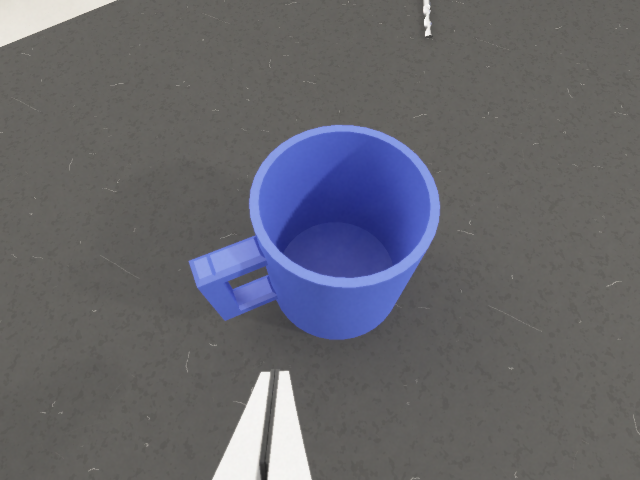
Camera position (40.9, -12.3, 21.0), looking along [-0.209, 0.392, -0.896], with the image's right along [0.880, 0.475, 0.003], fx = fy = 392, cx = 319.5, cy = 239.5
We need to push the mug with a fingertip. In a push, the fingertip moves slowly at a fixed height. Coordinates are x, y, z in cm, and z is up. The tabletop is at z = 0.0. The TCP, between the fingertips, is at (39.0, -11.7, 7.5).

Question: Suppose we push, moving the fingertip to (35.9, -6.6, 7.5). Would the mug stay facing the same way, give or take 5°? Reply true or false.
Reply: false
